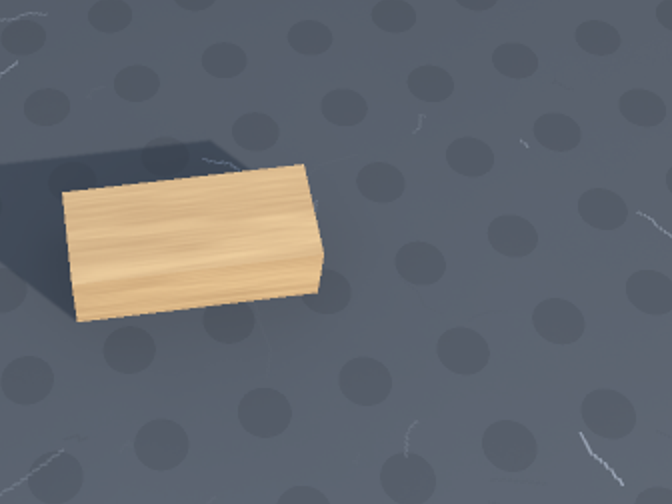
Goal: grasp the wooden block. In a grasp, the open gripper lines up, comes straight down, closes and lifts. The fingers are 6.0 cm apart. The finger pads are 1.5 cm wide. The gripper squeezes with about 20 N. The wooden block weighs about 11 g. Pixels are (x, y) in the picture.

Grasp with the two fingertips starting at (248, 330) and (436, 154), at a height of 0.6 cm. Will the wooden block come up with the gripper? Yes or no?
No
